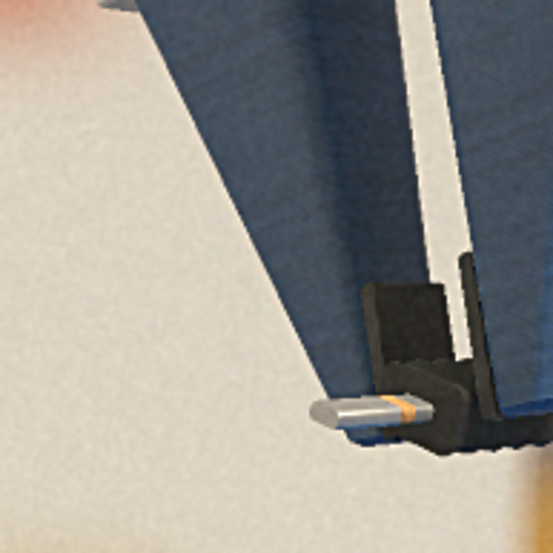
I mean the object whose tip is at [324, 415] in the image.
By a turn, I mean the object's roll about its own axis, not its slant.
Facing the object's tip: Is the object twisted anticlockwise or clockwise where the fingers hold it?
clockwise
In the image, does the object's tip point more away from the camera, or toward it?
toward
